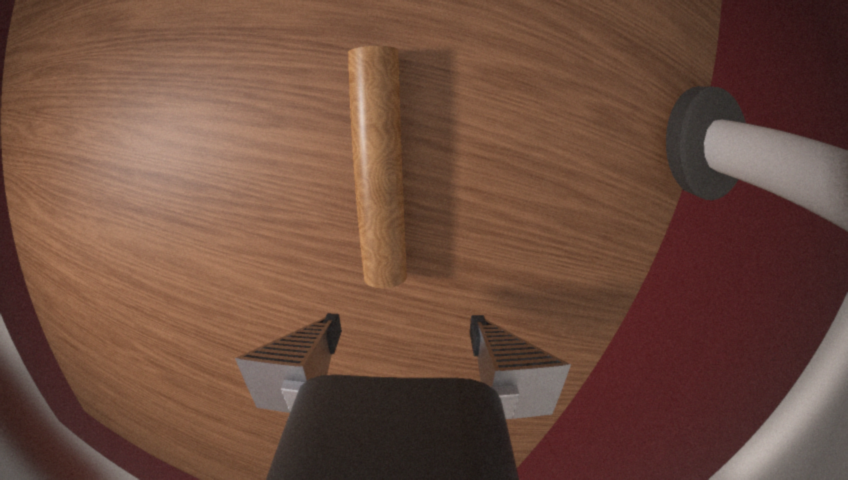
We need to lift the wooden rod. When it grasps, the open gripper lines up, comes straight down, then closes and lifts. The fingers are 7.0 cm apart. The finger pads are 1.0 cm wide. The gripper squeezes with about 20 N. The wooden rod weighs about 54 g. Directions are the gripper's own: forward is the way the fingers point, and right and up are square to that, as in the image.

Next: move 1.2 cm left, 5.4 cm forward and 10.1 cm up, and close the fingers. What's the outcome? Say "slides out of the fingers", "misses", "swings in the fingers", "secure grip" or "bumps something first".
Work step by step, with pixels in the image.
Open fingertips: [328, 124] and [445, 121]
Their height above the table: 1.0 cm
Way in: clear.
The fingers overlap it by 1.9 cm from their tips.
Width at the pads: 2.8 cm
Once gripped, the pads press on it head-on.
Weight: about 54 g
Center of mass: [378, 170], 2.9 cm horizontally from the middle of where it's gripped
The pads can hold that.
Answer: secure grip
